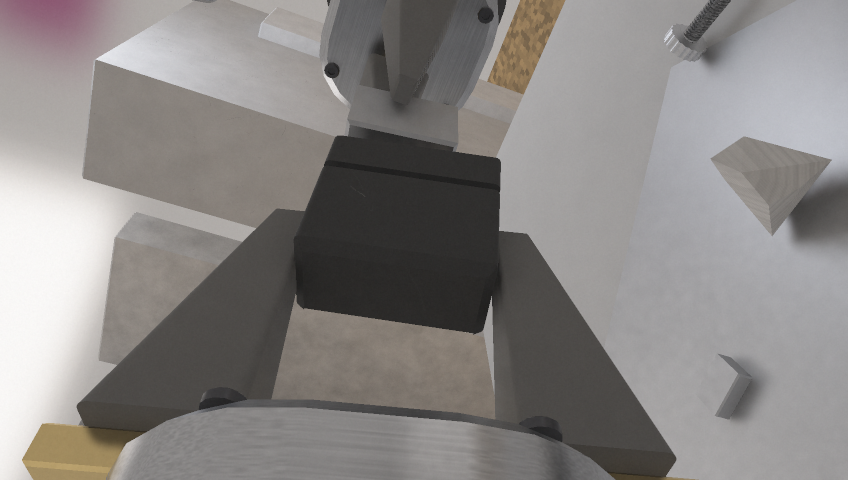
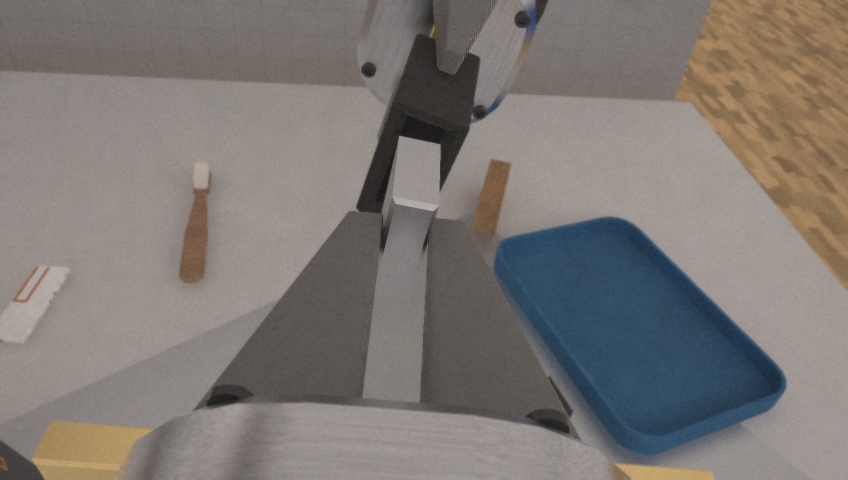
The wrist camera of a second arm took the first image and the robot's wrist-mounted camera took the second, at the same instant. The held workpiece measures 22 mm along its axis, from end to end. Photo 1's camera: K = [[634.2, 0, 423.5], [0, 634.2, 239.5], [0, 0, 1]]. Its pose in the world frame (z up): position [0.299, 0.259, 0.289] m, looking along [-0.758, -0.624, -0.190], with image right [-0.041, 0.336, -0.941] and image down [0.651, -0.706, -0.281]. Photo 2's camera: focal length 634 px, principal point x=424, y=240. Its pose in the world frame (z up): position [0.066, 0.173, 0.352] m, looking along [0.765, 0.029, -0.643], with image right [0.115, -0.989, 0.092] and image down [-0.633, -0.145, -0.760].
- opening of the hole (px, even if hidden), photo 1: x=414, y=180
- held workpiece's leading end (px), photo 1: x=399, y=149
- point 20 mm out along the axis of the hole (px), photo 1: x=424, y=131
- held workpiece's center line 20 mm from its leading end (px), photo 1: x=404, y=112
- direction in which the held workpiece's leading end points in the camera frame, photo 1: [-0.04, 0.58, -0.81]
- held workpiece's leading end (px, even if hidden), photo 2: x=407, y=187
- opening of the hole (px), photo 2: x=408, y=172
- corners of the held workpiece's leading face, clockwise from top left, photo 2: x=402, y=137, x=435, y=144, x=411, y=230, x=382, y=224
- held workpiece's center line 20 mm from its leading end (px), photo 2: x=402, y=249
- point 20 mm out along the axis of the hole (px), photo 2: x=393, y=229
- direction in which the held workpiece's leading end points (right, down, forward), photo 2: [0.03, -0.66, 0.75]
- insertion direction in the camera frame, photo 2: [0.14, -0.68, 0.72]
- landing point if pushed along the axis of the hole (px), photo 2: x=415, y=156
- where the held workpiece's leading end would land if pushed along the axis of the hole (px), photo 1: x=392, y=177
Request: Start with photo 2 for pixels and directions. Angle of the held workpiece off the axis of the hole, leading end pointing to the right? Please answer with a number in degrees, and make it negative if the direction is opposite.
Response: -6
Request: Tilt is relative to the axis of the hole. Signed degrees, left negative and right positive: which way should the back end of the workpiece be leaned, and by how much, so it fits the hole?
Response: -6°
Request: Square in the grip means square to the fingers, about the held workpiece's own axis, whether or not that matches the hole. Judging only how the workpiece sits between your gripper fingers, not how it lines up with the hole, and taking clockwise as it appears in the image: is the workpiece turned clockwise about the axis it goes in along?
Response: Yes
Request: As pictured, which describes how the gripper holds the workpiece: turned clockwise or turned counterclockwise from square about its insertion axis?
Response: It's held turned clockwise from square.
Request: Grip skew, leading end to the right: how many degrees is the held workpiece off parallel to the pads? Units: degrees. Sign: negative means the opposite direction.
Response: 0
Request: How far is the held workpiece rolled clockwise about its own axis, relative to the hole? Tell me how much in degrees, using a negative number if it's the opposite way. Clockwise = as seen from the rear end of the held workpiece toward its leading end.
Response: -6
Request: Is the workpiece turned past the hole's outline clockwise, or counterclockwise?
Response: counterclockwise
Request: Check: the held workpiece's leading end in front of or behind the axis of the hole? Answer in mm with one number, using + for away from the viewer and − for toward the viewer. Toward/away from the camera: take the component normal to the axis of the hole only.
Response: -4.7
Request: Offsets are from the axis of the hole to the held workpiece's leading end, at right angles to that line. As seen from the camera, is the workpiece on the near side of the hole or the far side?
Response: near
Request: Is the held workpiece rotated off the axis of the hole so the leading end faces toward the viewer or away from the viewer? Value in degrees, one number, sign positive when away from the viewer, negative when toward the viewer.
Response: 3
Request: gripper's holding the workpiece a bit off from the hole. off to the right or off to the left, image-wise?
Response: to the right
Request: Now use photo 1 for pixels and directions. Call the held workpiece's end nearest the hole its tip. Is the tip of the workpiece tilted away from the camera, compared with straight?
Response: No
